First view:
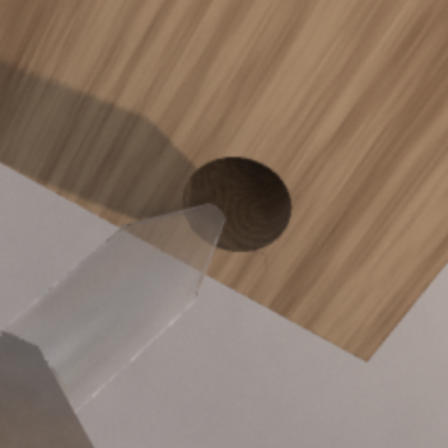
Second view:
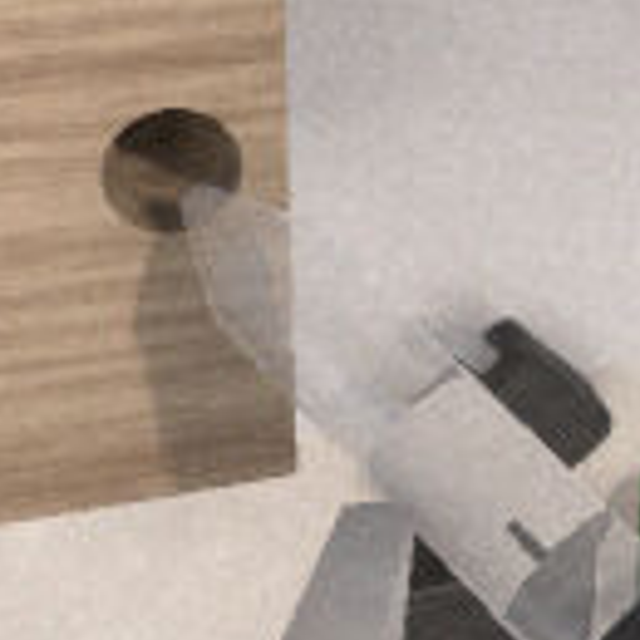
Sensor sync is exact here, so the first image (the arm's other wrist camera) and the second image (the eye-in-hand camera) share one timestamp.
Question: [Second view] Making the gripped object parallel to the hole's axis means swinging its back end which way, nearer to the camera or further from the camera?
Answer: Nearer

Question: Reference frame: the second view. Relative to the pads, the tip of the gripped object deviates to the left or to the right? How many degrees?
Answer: Left, 44 degrees

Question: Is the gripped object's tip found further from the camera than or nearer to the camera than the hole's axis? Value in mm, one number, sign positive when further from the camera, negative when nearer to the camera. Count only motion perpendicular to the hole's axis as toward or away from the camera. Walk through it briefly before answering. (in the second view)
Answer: The second view: tip at (192, 196), hole at (172, 171)
The first view: tip at (214, 214), hole at (236, 205)
Let g be the gap along the axis, d the offset away from the second view's camera, and s the offset to the right in the second view
s ≈ 1.4 mm
In the second view it looks 3.4 mm out along the axis: 0.47 g + 0.88 d - 0.01 s = 3.4
In the first view it looks -2.7 mm across the axis (right is positive): -1.0 d - 0.06 s = -2.7
Solving: g = 2.4 mm, d = 2.6 mm
Final answer: +2.6

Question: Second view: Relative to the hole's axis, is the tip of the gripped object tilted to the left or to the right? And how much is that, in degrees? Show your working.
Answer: Tip at (192, 196)
50 mm back along its center line: (486, 494)
If it were straight, that would be at (272, 459)
The difference has a component of 206.9 px to the right
At about 10.49 px/mm, that's 206.9 / 10.49 = 19.7 mm
Its back end leans asin(19.7 / 50) = 23° that way, so its tip points to the left
Final answer: Left, 23 degrees

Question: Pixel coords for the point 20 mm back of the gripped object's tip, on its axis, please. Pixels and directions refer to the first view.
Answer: (128, 290)

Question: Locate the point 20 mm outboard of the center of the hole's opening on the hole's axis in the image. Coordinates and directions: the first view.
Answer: (218, 267)

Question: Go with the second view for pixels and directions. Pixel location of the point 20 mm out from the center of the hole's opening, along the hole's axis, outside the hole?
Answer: (197, 257)

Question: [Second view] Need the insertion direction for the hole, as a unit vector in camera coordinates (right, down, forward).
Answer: [-0.31, -0.44, 0.84]

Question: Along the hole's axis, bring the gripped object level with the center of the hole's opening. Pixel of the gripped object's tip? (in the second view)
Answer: (189, 187)

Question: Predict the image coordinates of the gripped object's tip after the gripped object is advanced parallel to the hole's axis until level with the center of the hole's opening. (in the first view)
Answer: (216, 207)

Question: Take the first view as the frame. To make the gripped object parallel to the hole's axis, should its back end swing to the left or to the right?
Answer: Right

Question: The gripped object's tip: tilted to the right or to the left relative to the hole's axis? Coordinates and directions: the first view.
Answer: Right

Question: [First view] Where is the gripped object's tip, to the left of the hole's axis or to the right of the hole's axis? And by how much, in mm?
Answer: Left, 2.7 mm

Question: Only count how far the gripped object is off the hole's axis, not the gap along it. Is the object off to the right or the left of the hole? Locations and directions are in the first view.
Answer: It's off to the left.
